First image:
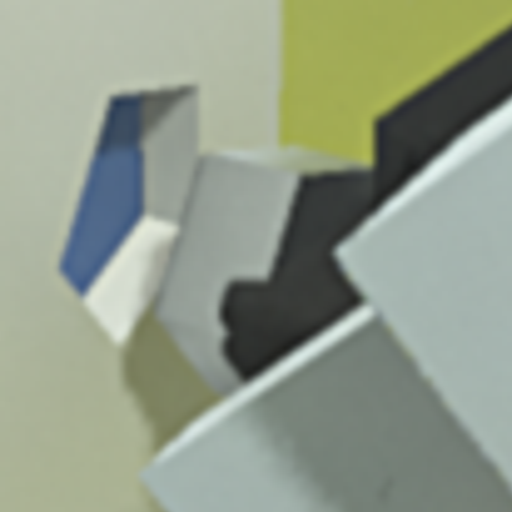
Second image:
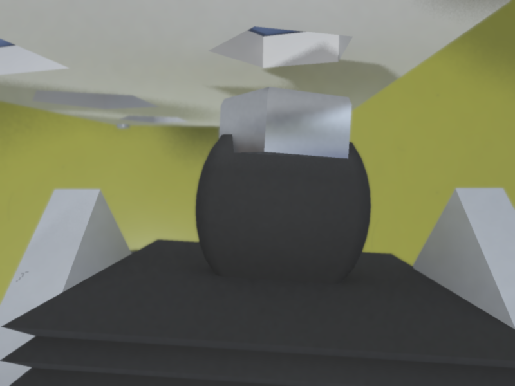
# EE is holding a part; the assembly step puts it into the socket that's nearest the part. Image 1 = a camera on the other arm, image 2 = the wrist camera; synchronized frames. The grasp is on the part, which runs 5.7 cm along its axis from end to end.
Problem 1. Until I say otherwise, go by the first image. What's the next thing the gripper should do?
Tilt the part's rear end 4 deg away from the camera, pivoting on its leading end. Roll it 2 deg counterclockwise, as seen from its rear end. Move the part 2.1 mm up in the image and 2.7 mm toward the camera. Then slide it straight in.
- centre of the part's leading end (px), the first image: (225, 257)
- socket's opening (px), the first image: (139, 206)
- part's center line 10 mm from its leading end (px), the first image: (329, 285)
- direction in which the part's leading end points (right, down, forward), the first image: [-0.87, -0.25, 0.41]
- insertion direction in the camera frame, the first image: [-0.89, -0.28, 0.35]
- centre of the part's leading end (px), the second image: (288, 102)
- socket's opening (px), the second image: (282, 50)
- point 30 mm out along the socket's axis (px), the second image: (279, 234)
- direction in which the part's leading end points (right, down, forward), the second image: [0.06, -1.00, -0.04]
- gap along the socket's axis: 7.7 mm
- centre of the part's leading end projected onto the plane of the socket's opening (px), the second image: (289, 56)
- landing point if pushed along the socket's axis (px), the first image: (147, 234)
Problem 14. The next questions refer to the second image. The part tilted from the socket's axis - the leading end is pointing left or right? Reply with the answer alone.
right
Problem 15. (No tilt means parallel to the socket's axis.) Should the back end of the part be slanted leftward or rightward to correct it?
It should be slanted rightward.
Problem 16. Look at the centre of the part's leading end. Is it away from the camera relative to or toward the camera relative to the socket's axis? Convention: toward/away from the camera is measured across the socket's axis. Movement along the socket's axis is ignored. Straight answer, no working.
away
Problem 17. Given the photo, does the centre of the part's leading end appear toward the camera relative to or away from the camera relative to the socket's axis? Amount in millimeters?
away, 3.2 mm
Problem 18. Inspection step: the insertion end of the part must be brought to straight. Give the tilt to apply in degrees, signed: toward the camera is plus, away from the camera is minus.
3°
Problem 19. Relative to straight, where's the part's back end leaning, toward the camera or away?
It's leaning toward the camera.
